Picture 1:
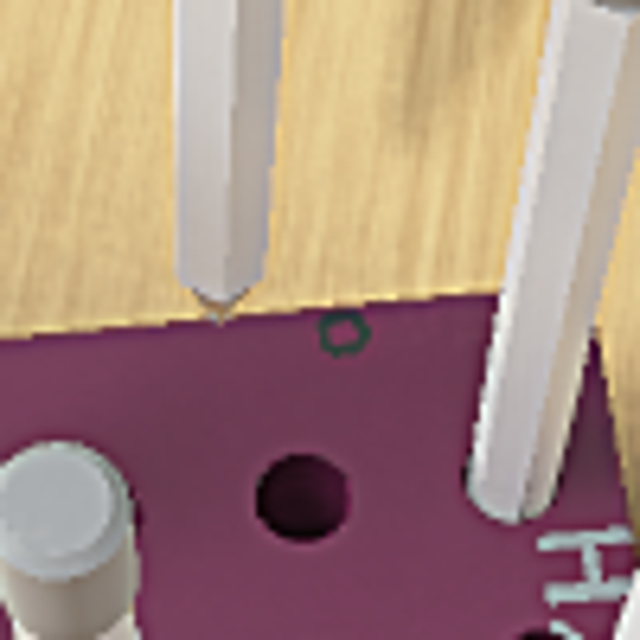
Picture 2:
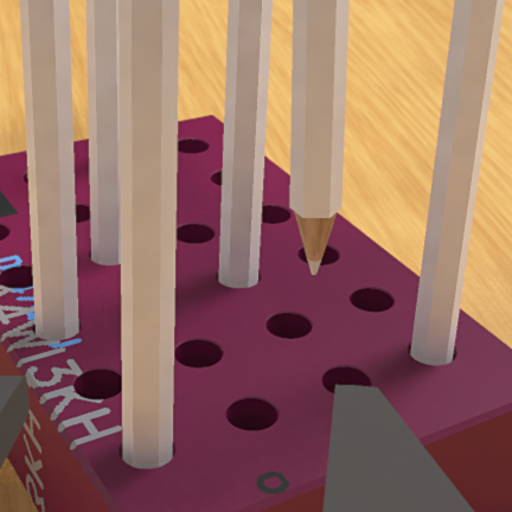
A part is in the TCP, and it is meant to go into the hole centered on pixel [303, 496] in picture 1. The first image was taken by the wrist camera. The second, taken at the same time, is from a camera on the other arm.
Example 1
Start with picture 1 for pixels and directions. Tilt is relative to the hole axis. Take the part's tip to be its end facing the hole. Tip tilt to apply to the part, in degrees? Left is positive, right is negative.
-2°
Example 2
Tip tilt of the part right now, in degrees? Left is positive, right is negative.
+2°
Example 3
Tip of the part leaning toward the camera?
No
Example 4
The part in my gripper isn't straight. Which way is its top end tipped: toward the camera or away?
Toward the camera.
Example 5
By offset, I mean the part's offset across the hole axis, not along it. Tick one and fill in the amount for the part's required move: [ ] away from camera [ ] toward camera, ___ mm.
Toward camera, 4 mm
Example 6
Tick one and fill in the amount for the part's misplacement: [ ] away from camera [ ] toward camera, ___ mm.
Away from camera, 4 mm
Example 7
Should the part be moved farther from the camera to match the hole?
No
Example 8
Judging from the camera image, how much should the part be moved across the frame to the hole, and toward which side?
8 mm toward the right
